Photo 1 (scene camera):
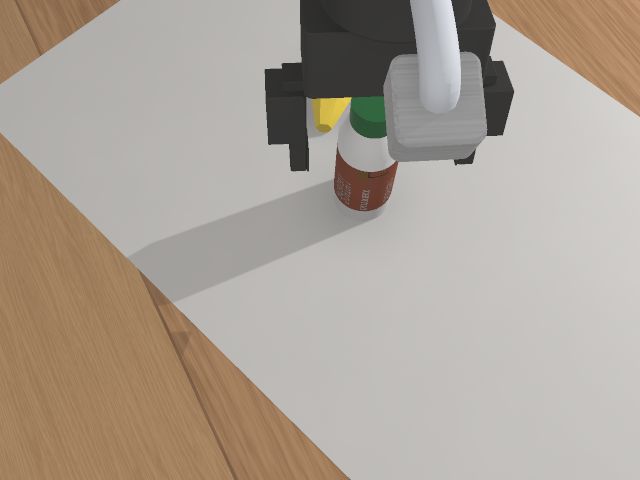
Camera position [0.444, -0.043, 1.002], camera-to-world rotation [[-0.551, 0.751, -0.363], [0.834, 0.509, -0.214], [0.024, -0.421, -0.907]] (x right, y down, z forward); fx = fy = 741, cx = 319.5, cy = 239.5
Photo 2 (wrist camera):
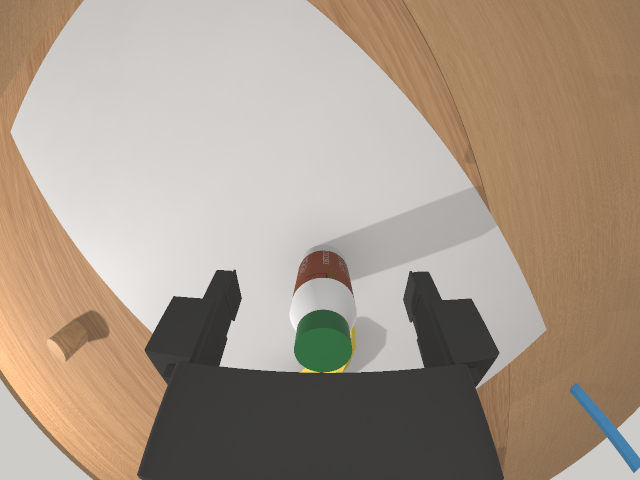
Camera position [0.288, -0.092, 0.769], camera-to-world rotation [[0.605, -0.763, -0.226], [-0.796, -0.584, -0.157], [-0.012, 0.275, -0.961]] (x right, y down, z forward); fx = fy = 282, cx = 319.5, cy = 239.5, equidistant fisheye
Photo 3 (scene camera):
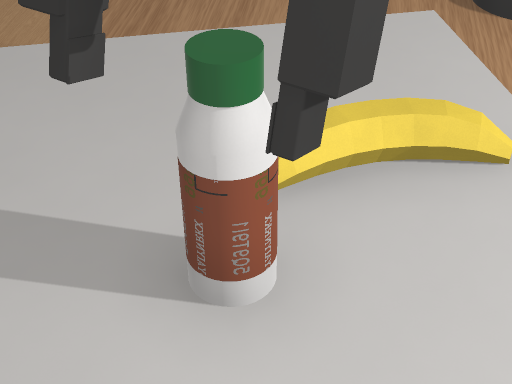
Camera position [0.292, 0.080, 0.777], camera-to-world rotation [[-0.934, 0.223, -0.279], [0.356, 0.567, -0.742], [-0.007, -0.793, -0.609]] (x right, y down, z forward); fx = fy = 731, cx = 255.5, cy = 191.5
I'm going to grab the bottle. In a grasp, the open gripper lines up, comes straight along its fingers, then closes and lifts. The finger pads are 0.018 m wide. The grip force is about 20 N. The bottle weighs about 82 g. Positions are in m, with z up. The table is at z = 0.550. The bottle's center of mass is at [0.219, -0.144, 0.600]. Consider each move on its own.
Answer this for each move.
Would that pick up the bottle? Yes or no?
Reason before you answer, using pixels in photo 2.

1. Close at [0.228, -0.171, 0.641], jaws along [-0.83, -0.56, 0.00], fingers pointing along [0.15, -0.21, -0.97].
Open fingertips: [361, 390] and [381, 276]
Their height above the table: 0.091 m
Way in: clear.
The fingers overlap it by 0.023 m from their tips.
They only catch its edge, so the first finger pushes it aside.
Answer: No

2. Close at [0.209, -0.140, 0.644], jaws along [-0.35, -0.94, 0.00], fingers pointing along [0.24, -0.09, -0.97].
Open fingertips: [261, 282] and [342, 383]
Their height above the table: 0.094 m
Way in: clear.
The fingers overlap it by 0.018 m from their tips.
Width at the pads: 0.026 m
Once gripped, the pads press on it about 15° from head-on.
Weight: about 82 g
Center of mass: [323, 294]
The pads can hold that.
Answer: Yes

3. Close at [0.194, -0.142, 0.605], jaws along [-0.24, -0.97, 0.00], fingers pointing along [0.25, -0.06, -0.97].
Open fingertips: [258, 279] and [333, 356]
Their height above the table: 0.055 m
Way in: clear.
The fingers overlap it by 0.012 m from their tips.
They meet a corner or a slope.
That's too steep for friction to hold.
Answer: No

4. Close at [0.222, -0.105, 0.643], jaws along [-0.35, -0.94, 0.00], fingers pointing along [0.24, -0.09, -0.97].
Open fingertips: [216, 219] and [306, 341]
Their height above the table: 0.093 m
Way in: a finger hits the bottle at [301, 364].
Answer: No

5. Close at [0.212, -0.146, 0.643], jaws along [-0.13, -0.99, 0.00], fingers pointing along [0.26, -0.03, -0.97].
Open fingertips: [260, 294] and [364, 376]
Their height above the table: 0.093 m
Way in: clear.
The fingers overlap it by 0.019 m from their tips.
Width at the pads: 0.027 m
Once gripped, the pads press on it head-on.
Weight: about 82 g
Center of mass: [323, 294]
The pads can hold that.
Answer: Yes
